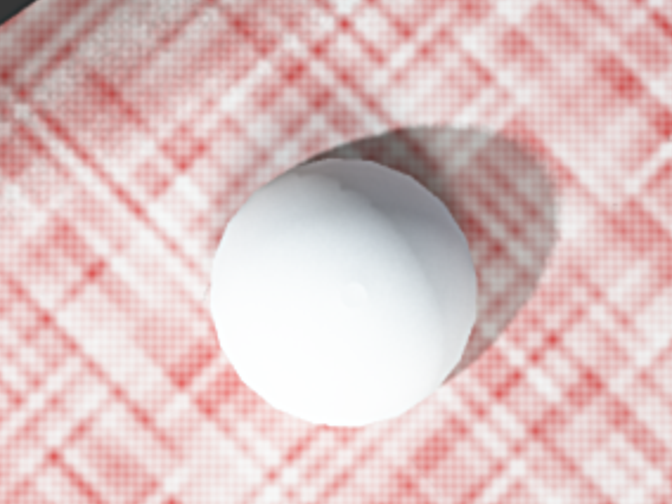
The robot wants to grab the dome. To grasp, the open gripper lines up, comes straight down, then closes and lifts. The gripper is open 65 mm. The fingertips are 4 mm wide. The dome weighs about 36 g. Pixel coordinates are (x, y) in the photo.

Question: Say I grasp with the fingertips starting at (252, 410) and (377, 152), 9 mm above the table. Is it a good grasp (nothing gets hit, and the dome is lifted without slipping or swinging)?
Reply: Yes
